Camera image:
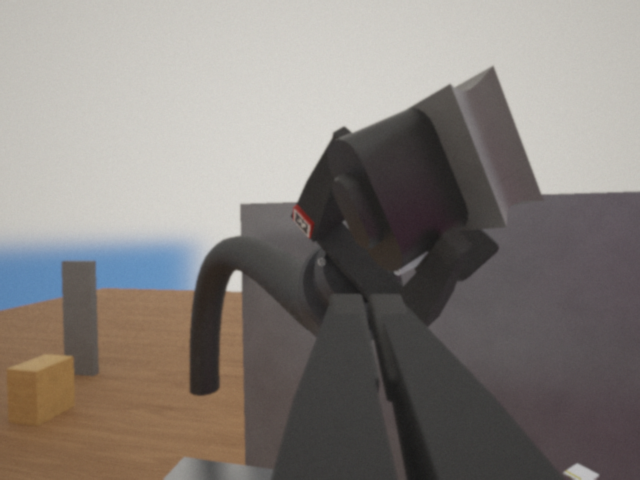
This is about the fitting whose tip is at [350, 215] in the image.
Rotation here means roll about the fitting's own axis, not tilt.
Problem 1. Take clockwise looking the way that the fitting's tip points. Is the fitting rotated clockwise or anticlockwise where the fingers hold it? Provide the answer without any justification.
anticlockwise
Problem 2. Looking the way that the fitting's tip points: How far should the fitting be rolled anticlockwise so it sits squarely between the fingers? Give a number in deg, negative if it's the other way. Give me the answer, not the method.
-31
